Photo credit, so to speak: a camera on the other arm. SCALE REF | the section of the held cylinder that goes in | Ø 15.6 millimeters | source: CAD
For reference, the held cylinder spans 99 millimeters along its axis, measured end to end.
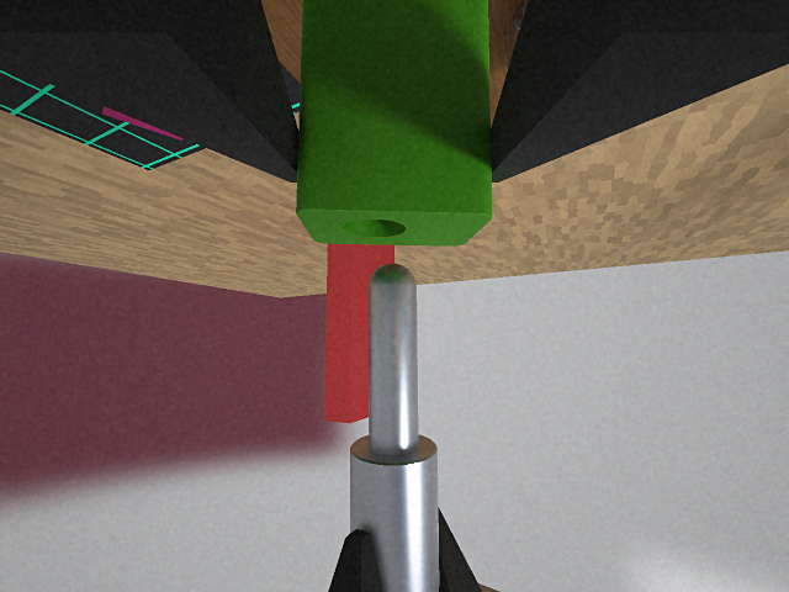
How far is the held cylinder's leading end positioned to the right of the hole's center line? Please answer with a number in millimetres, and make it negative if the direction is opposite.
5.1
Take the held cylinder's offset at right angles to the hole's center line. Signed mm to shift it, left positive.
5.1 mm
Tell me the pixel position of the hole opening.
(374, 228)
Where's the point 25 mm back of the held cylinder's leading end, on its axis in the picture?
(393, 341)
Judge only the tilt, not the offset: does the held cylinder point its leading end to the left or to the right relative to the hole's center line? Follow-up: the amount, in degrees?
Left, 1°
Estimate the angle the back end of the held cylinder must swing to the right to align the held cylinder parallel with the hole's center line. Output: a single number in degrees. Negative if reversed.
-1
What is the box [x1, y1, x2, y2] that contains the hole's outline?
[342, 219, 405, 237]
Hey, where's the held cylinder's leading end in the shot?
(392, 263)
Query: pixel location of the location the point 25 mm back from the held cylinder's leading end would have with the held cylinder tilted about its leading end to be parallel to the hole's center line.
(391, 342)
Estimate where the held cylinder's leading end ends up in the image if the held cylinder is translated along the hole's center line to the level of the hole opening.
(392, 251)
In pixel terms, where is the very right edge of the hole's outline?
(405, 229)
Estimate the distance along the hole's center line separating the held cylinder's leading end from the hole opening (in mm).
4.0 mm
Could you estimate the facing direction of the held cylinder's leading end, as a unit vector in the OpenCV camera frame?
[-0.01, -1.00, 0.05]
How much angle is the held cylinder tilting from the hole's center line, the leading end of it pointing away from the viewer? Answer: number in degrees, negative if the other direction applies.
-3
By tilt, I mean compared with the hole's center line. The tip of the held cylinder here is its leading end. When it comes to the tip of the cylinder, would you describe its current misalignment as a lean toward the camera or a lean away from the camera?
Toward
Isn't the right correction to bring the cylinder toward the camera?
Yes
